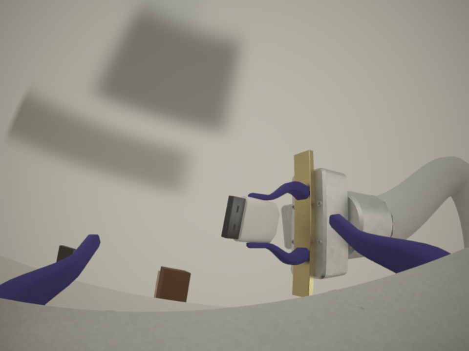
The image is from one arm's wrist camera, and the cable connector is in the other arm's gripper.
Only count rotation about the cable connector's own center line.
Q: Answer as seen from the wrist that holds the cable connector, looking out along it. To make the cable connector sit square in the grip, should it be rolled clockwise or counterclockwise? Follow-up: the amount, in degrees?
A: Clockwise, 10°
